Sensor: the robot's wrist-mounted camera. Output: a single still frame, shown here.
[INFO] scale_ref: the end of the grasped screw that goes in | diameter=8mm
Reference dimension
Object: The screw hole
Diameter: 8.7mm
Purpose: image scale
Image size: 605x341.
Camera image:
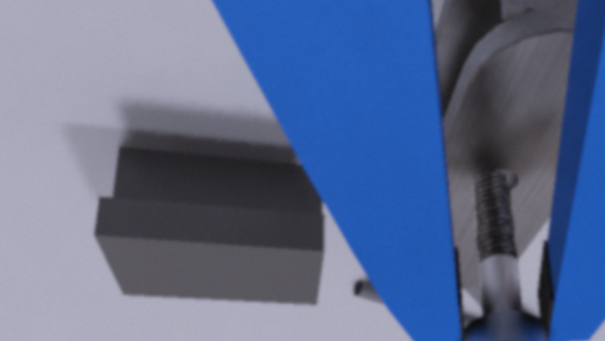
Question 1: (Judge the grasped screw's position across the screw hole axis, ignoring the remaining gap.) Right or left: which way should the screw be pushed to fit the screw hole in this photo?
It should be pushed to the right.
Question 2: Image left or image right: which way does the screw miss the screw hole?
Image left
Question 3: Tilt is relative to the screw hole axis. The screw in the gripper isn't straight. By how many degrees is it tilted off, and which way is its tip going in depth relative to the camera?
4.9°, tip away from the camera
